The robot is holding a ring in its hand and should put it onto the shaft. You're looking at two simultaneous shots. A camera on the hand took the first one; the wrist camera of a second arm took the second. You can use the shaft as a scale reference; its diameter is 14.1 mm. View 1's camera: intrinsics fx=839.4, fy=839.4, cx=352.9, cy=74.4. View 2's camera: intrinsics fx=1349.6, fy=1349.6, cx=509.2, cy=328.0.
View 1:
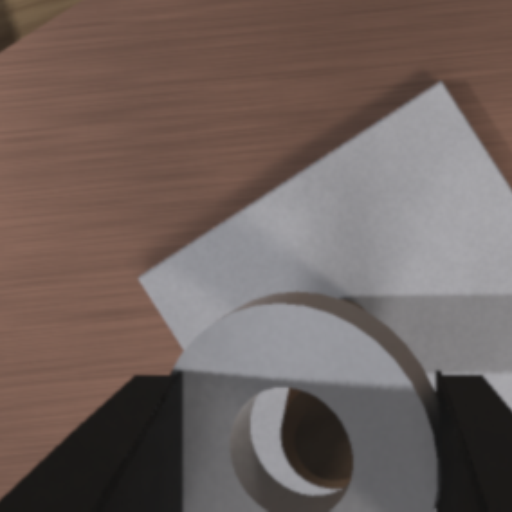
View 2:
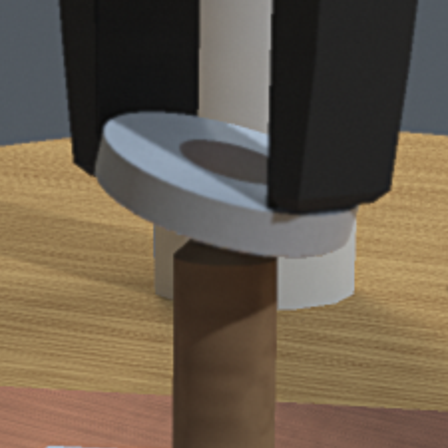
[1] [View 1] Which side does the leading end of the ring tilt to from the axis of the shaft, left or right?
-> Right
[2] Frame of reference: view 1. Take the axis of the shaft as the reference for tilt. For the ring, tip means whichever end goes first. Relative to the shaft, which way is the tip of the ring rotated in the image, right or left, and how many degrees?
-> Right, 16.9 degrees
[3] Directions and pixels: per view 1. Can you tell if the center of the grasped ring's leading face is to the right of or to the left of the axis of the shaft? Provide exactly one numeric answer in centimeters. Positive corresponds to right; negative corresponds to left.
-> -0.34
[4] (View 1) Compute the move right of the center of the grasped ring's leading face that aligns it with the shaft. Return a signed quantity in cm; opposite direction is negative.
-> 0.34
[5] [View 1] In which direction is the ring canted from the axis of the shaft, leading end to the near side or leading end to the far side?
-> Near side
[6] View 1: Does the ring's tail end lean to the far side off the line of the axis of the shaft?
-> Yes
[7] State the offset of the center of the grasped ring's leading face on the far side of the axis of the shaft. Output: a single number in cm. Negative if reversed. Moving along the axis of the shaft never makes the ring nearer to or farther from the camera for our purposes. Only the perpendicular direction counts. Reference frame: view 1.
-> -0.31
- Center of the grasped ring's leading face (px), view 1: [307, 432]
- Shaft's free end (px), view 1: [334, 440]
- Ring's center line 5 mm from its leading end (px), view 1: [292, 450]
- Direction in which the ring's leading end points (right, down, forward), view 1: [0.29, 0.00, 0.96]
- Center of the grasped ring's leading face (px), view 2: [225, 202]
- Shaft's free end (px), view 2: [226, 241]
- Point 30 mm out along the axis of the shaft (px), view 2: [228, 16]
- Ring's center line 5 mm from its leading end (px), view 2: [234, 167]
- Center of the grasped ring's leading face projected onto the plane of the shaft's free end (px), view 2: [224, 247]
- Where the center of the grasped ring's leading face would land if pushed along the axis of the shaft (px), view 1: [309, 413]
